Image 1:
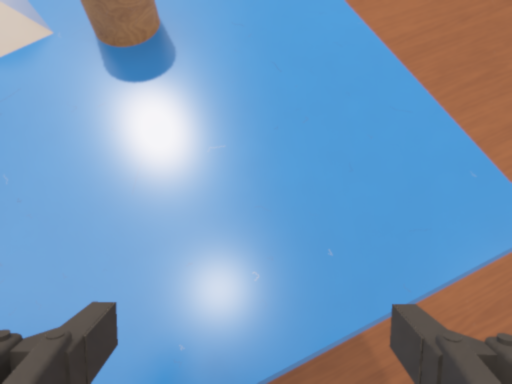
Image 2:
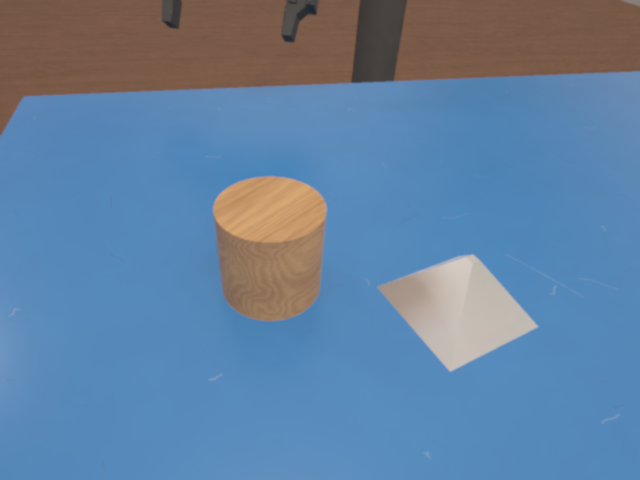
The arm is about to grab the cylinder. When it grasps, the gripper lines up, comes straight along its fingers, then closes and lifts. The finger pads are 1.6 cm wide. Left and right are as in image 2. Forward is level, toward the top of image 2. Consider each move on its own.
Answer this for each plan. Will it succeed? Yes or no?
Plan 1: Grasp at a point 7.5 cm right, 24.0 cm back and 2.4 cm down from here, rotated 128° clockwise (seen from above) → Yes
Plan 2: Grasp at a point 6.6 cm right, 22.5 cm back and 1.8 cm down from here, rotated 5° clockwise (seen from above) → No
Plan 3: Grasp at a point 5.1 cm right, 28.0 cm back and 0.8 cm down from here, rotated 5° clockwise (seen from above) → No
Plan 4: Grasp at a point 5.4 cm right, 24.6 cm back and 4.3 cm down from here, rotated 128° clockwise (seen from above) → Yes
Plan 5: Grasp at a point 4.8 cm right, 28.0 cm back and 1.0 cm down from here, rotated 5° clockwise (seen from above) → No
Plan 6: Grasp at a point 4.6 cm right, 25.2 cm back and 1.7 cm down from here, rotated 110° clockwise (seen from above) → Yes
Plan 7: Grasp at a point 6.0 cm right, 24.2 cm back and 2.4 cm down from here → Yes
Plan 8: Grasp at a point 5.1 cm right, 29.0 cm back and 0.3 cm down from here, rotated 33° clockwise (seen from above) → No
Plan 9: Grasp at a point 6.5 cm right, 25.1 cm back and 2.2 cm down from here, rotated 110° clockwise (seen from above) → Yes
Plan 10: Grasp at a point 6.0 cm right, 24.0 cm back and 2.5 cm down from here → Yes
